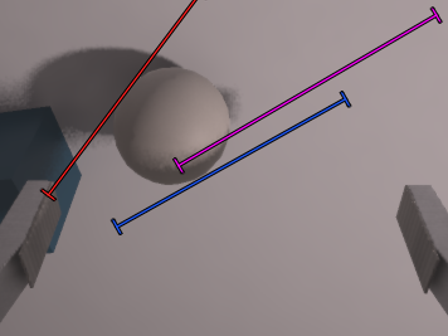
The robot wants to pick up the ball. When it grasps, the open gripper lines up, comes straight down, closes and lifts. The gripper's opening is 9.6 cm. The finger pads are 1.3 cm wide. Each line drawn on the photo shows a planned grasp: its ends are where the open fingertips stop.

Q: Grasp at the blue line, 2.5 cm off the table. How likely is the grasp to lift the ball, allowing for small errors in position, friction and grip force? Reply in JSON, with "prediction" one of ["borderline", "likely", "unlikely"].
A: {"prediction": "unlikely"}
